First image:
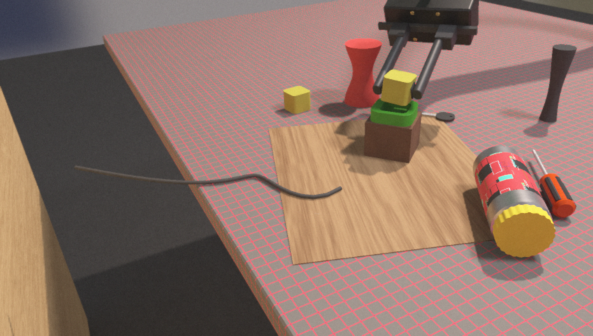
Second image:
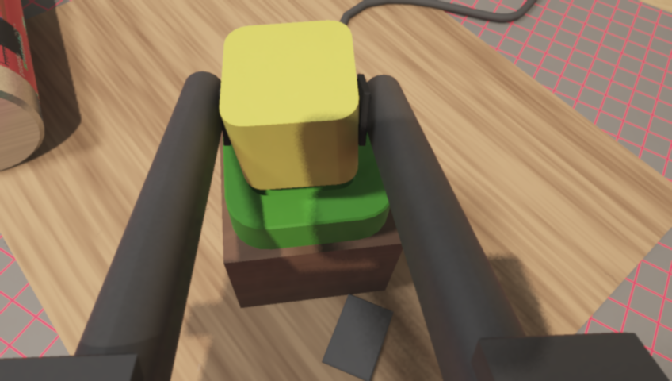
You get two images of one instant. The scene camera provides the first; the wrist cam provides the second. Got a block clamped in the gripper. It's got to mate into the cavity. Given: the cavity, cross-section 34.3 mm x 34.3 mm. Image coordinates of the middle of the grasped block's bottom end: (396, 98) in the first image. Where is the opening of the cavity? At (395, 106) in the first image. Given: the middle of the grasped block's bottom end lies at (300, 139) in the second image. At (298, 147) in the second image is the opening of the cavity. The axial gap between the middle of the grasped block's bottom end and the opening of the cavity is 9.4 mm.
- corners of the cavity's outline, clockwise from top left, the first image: (386, 100), (412, 103), (405, 113), (378, 110)
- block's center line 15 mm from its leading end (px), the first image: (398, 87)
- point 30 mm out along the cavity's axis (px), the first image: (397, 83)
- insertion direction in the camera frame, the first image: [0.04, 0.86, 0.50]
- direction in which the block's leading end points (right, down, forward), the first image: [-0.04, 0.85, 0.53]
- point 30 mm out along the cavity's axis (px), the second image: (297, 83)
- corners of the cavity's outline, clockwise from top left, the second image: (243, 110), (342, 102), (359, 187), (248, 197)
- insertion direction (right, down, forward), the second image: [-0.05, 0.51, 0.86]
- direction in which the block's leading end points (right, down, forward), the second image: [0.03, 0.49, 0.87]
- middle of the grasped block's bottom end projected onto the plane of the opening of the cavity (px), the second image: (300, 156)
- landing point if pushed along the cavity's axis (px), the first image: (396, 105)
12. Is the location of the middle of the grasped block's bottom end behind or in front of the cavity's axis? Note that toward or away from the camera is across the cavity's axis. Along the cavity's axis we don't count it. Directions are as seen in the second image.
in front
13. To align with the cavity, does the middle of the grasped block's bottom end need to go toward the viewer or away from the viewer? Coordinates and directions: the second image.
away
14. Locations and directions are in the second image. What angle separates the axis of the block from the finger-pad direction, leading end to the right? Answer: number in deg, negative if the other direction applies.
+7.2
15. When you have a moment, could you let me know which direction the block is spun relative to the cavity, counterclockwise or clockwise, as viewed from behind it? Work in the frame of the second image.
Clockwise
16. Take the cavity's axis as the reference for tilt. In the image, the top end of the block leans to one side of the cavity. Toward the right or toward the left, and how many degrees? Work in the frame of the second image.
Toward the left, 5.1°
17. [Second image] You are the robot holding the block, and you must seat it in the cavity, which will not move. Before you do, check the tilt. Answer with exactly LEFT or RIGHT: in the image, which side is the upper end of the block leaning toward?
LEFT
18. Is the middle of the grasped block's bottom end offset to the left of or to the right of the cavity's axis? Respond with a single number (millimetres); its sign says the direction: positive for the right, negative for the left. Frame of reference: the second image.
+0.4
